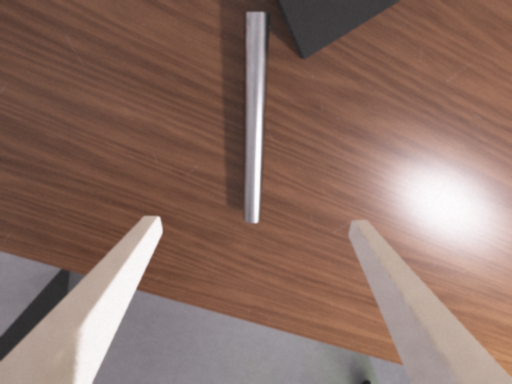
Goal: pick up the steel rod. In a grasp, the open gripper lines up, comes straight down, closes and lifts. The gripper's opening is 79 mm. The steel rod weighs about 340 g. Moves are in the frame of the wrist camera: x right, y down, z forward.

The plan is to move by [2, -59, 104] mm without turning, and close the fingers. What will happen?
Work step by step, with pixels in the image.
Open fingertips: [209, 136] and [305, 138]
Their height above the table: 16 mm
Way in: clear.
The fingers overlap it by 2 mm from their tips.
They meet a corner or a slope.
That's too steep for friction to hold.
Answer: It slips out as the fingers close.

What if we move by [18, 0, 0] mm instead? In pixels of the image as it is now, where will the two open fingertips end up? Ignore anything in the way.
[203, 223] and [392, 227]

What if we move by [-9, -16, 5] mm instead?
[145, 185] and [325, 189]

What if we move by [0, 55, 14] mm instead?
[172, 335] and [338, 339]

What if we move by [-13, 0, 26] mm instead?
[154, 217] and [306, 220]
